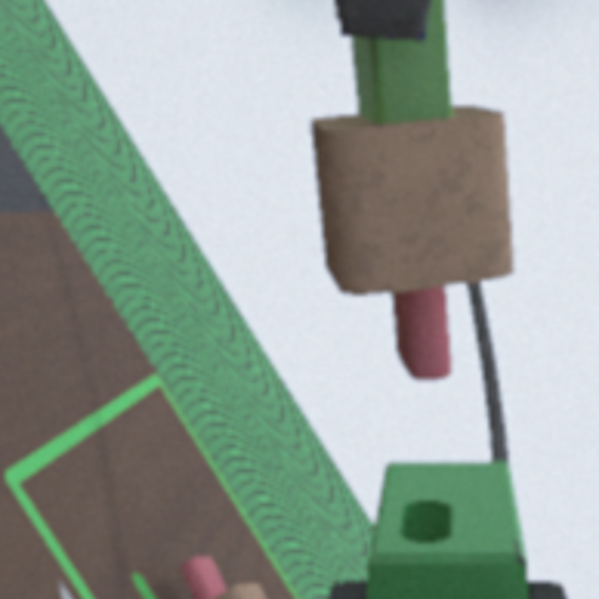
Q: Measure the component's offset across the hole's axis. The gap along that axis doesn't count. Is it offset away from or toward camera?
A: Toward
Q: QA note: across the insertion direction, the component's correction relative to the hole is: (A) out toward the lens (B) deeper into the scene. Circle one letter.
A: B
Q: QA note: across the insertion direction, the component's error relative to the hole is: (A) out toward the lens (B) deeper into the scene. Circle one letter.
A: A
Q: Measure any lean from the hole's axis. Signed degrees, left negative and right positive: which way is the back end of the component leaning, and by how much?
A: -4°
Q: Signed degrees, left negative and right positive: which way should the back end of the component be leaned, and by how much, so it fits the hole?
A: +4°
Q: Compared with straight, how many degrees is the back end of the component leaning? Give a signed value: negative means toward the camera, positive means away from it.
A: -5°
